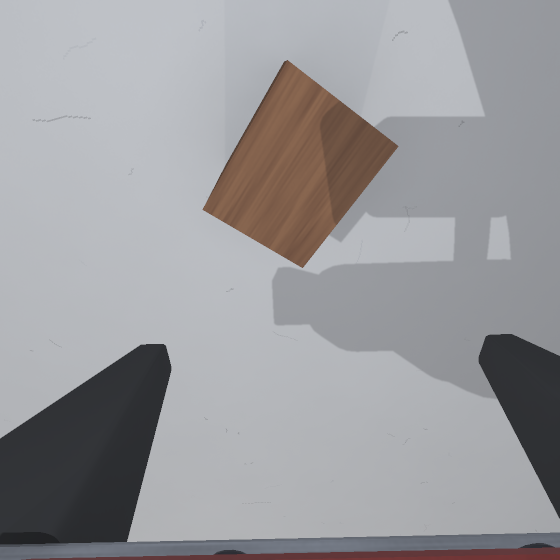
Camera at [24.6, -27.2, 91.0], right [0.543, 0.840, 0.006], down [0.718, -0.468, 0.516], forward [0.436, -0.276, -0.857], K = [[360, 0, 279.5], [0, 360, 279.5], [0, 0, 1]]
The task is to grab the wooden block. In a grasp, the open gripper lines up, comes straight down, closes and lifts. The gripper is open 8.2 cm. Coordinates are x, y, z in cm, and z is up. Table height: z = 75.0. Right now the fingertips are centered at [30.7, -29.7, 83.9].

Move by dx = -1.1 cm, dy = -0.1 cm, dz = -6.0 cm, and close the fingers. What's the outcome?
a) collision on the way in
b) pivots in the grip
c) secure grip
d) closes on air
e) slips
e

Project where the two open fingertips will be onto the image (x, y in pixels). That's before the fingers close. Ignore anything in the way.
[188, 232] and [397, 226]

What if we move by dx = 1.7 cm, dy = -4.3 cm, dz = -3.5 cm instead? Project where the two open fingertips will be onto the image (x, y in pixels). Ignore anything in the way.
[140, 366] and [345, 361]

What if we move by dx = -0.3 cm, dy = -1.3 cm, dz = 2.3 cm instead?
[85, 448] and [469, 438]

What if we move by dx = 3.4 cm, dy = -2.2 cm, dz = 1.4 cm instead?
[179, 494] and [465, 488]

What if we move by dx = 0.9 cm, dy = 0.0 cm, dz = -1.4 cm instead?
[201, 343] and [468, 336]
